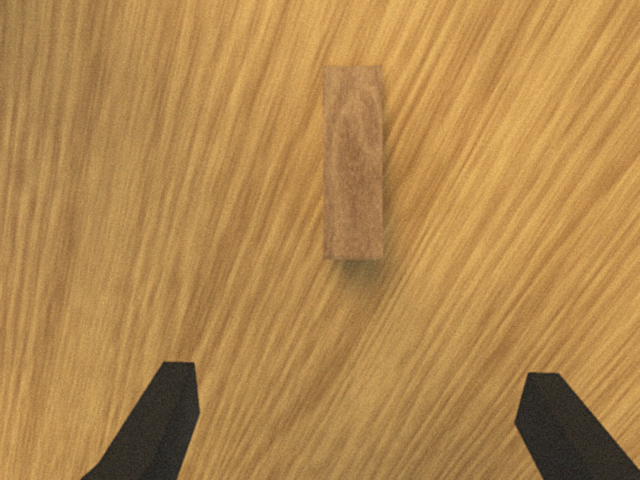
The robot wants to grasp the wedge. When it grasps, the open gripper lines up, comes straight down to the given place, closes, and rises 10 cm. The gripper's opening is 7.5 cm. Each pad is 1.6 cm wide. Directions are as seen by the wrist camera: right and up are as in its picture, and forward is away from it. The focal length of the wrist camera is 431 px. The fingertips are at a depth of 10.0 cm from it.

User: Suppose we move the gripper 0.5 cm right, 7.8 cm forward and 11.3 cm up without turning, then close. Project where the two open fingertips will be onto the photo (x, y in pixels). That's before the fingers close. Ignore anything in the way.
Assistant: (264, 49) and (444, 55)

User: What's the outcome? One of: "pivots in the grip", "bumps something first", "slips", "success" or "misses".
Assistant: misses
